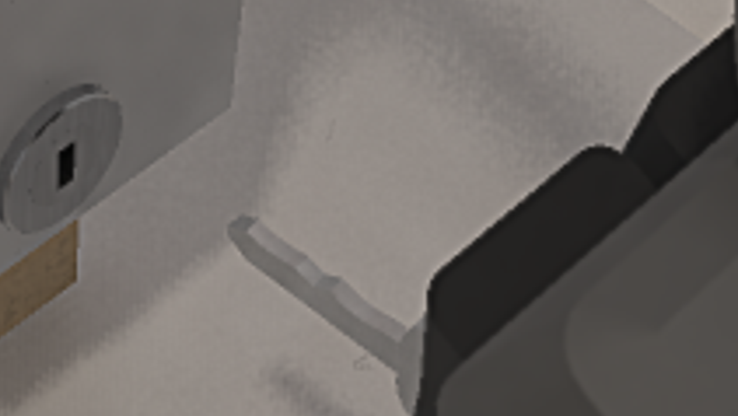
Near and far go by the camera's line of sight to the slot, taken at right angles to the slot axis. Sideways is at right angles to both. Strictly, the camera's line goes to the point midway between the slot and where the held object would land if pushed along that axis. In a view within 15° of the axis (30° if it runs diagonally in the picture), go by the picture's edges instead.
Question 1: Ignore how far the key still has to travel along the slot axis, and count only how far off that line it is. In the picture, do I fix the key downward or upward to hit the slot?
Fix it downward in the picture.

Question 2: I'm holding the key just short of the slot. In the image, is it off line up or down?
up
